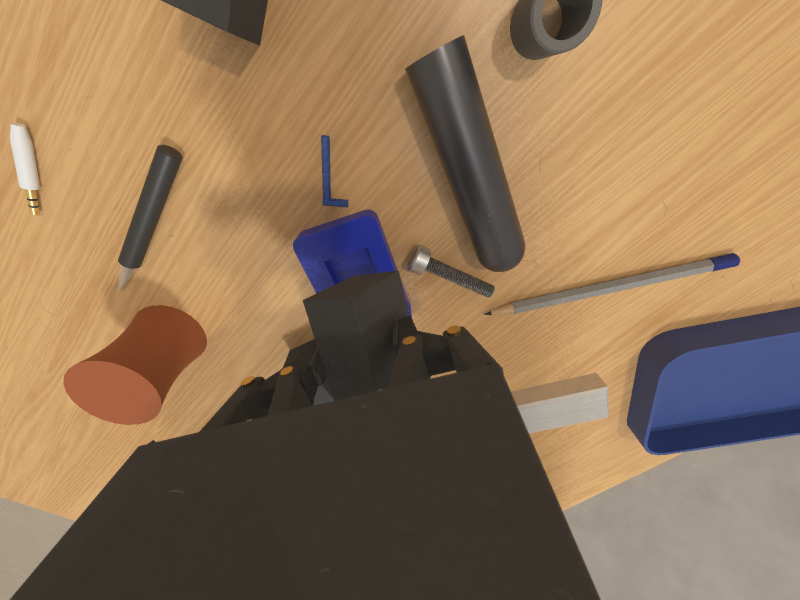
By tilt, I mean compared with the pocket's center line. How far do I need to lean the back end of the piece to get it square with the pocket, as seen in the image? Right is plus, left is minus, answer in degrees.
31°

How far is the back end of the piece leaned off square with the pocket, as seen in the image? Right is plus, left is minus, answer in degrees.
-31°

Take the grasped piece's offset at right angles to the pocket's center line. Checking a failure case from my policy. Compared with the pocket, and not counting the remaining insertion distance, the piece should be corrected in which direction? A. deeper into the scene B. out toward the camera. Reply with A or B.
A

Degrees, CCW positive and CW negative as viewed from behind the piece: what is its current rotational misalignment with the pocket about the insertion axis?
-2°

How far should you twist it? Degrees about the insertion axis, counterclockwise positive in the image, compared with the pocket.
+2

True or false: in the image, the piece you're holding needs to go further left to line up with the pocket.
True

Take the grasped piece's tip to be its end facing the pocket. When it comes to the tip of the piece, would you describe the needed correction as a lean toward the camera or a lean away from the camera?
Toward

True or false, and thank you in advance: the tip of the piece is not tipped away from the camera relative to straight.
False

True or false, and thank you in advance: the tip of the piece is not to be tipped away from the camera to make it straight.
True
